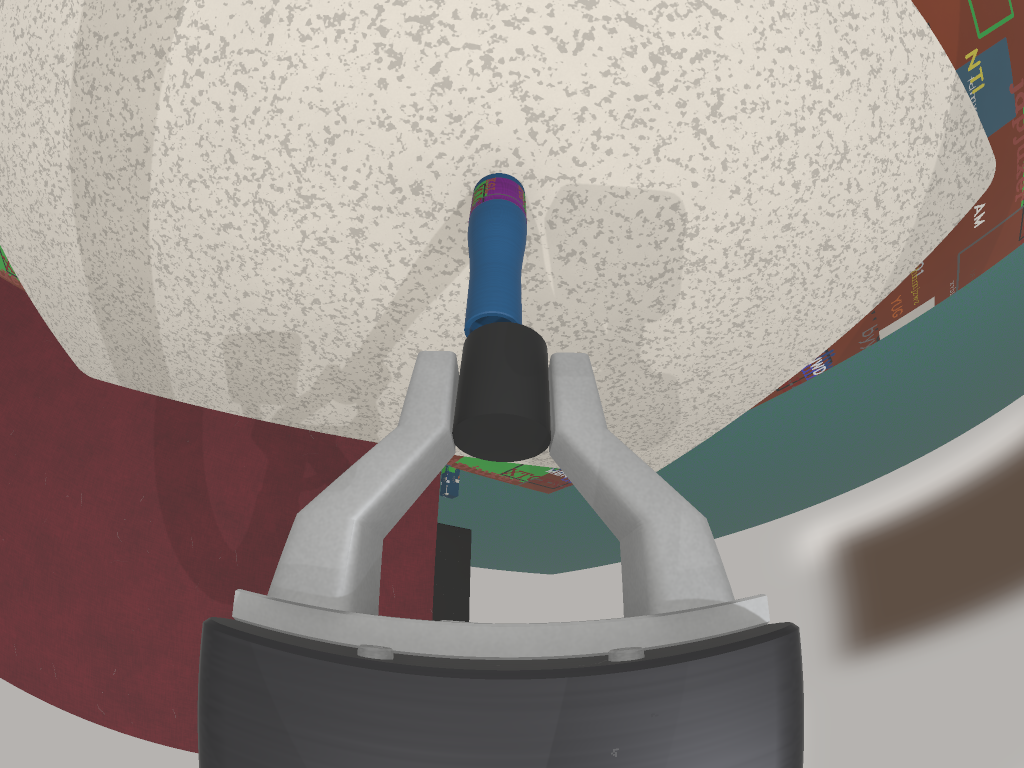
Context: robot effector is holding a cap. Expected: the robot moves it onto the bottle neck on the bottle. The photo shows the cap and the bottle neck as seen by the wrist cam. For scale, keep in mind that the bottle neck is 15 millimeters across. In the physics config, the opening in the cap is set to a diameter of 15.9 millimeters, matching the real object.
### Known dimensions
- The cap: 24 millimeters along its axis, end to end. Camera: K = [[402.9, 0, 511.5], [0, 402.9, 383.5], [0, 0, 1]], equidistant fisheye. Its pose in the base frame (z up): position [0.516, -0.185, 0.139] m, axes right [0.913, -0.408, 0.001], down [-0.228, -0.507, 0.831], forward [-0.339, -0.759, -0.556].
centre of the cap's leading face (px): (505, 351)
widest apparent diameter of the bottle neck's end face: 58 px
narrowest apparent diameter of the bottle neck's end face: 38 px
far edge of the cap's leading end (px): (504, 377)
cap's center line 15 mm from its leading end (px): (502, 402)
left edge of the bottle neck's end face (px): (464, 331)
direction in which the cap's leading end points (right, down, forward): [0.02, -0.80, 0.60]
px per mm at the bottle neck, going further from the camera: 2.5

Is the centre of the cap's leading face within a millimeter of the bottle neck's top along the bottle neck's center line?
no
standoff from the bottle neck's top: 8 mm
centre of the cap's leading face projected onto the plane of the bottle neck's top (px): (505, 327)
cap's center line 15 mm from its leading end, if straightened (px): (504, 404)

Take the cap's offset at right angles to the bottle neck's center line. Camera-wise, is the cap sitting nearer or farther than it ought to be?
nearer

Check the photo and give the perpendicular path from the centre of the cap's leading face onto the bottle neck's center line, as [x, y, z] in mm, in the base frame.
[-3.7, -0.4, 0.0]

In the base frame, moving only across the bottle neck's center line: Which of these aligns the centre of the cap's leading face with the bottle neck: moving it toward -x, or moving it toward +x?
-x

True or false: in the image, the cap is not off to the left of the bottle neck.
True

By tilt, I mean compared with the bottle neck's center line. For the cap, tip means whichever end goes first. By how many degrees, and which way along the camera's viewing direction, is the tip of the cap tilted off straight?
3.3° away from the camera

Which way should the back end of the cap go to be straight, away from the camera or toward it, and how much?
Away from the camera, 3.3 degrees.

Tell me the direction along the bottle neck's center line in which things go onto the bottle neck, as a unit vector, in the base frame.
[0.00, 0.00, -1.00]

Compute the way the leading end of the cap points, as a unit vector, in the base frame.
[0.00, -0.06, -1.00]
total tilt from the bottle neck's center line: 3.7°
